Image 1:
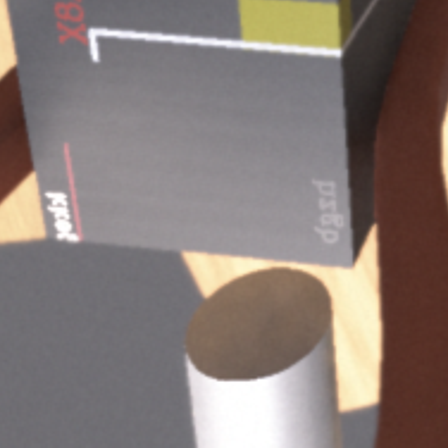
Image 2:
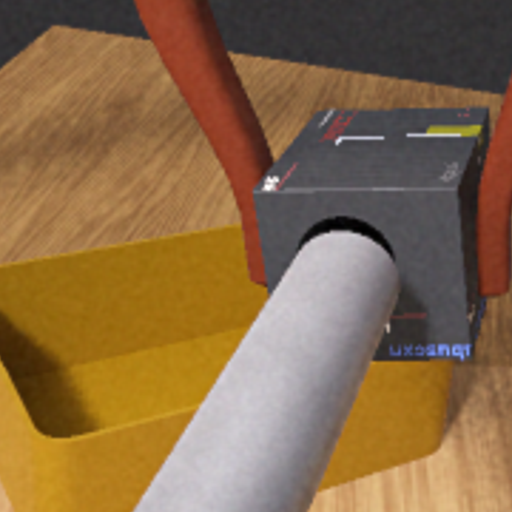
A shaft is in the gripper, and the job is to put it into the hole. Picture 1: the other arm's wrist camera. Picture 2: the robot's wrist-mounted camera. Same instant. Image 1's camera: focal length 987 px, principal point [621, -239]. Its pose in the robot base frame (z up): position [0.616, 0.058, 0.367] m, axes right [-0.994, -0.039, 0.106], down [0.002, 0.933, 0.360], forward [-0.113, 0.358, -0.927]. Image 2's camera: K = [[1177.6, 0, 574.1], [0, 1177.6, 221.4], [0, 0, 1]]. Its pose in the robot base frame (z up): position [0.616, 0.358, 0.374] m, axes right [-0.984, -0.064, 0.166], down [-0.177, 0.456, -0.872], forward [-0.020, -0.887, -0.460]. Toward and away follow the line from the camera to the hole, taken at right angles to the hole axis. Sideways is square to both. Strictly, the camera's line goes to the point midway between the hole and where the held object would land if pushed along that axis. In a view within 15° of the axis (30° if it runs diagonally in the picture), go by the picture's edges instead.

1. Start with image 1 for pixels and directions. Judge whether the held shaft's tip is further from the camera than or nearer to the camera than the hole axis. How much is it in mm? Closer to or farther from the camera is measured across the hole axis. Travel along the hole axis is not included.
7 mm nearer
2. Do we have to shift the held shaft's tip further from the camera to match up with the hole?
Yes
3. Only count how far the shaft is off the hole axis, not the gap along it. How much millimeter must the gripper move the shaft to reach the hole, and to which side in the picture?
2 mm to the left
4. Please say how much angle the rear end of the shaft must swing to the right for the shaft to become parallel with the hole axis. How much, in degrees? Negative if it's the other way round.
0
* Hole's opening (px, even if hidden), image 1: [231, 168]
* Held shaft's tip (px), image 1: [260, 321]
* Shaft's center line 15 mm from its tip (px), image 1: [268, 404]
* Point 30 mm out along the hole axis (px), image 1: [248, 339]
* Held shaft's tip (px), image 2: [345, 281]
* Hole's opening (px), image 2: [346, 262]
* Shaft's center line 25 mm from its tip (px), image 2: [309, 351]
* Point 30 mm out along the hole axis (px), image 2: [305, 337]
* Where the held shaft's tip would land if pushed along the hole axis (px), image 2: [369, 235]
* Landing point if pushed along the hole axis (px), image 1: [249, 201]
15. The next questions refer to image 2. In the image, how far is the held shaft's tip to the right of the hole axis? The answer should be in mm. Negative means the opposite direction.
2
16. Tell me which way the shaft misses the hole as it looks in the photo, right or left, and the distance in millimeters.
Right, 2 millimeters
